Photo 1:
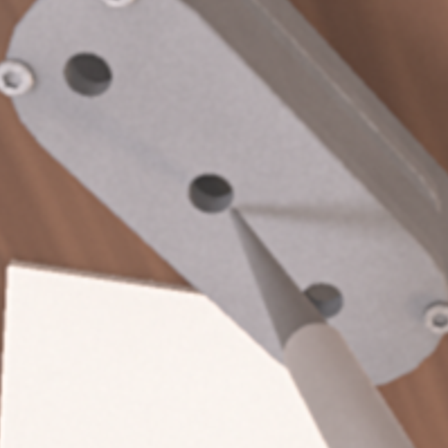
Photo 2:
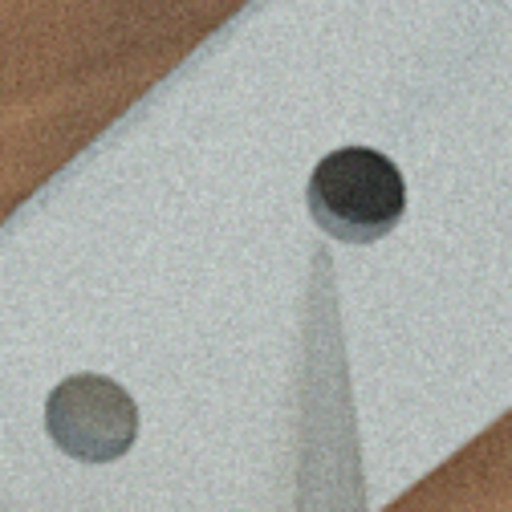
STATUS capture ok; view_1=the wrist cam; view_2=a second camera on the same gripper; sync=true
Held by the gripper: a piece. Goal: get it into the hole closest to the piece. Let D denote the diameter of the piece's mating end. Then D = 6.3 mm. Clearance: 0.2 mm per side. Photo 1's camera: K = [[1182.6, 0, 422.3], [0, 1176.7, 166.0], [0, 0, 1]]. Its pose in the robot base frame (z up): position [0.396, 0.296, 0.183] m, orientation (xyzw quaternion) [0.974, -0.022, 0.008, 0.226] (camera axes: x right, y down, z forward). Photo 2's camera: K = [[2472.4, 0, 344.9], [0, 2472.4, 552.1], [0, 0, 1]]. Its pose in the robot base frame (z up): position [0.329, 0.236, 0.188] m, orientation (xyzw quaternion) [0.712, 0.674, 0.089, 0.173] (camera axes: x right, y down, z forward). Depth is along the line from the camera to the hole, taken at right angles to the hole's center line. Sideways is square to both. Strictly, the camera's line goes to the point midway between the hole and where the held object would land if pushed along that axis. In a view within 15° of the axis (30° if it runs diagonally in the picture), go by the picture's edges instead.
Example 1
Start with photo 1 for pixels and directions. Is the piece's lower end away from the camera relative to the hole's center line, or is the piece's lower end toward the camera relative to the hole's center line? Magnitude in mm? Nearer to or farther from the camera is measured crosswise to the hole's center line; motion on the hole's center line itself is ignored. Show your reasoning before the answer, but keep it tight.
Photo 1: tip at (232, 211), hole at (210, 193)
Photo 2: tip at (321, 247), hole at (356, 195)
Let g be the gap along the axis, d the offset away from photo 1's camera, and s the offset to the right in photo 1
s ≈ 3.7 mm
In photo 1 it looks 1.6 mm out along the axis: 0.48 g + 0.88 d - 0.02 s = 1.6
In photo 2 it looks -0.7 mm across the axis (right is positive): -0.99 d + 0.14 s = -0.7
Solving: g = 1.2 mm, d = 1.2 mm
So: away, 1.2 mm
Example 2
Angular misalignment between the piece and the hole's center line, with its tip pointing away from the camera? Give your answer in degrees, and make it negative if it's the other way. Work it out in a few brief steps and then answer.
Tip at (232, 211)
50 mm back along its center line: (322, 365)
If it were straight, that would be at (178, 428)
The difference has a component of 77.6 px toward the camera
At about 7.46 px/mm, that's 77.6 / 7.46 = 10.4 mm
Its rear end leans asin(10.4 / 50) = 12° that way, so its tip points away from the camera
So: 12
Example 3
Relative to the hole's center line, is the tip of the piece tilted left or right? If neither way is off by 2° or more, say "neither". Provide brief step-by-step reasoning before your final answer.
Tip at (232, 211)
50 mm back along its center line: (322, 365)
If it were straight, that would be at (178, 428)
The difference has a component of 121.1 px right
At about 9.22 px/mm, that's 121.1 / 9.22 = 13.1 mm
Its rear end leans asin(13.1 / 50) = 15° that way, so its tip points left
So: left
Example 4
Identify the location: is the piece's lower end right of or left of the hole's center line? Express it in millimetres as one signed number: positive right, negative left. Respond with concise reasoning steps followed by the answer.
Tip at (232, 211), hole at (210, 193)
Gap along the axis ≈ 1.3 mm
Pushed straight in, it lands at (233, 207)
Its miss has a component of 25.6 px right
Scale that way ≈ 6.88 px/mm
Offset = 25.6 / 6.88 = 3.7 mm
So: 3.7
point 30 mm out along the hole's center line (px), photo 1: (178, 304)
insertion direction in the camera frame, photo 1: [-0.03, -0.44, 0.90]
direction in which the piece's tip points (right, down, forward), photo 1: [-0.34, -0.30, 0.89]
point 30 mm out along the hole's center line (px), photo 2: (299, 323)
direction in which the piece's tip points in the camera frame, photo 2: [-0.03, -0.64, 0.77]
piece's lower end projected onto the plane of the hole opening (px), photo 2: (323, 242)
